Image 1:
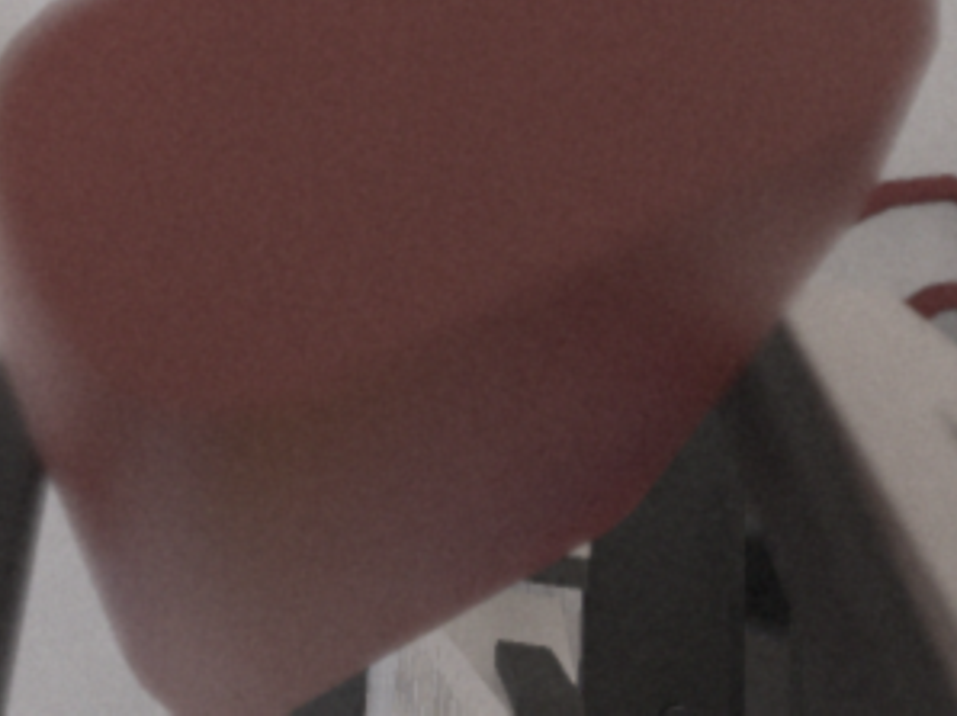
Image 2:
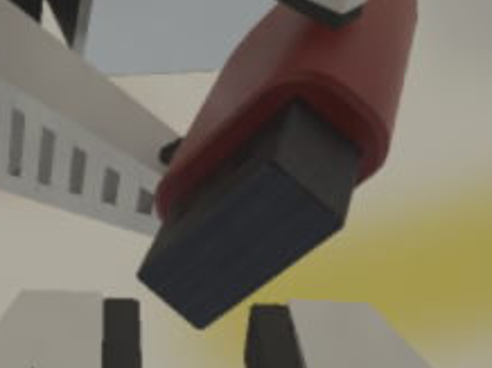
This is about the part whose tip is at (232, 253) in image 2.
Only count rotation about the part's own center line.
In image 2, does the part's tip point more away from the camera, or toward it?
toward
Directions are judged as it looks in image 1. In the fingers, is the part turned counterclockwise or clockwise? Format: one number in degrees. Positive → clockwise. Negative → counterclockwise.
-28.1
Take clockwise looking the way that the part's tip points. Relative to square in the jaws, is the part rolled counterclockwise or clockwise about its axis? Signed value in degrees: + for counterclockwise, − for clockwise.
28.1
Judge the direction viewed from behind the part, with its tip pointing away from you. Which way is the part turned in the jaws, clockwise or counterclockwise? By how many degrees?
28.1° counterclockwise
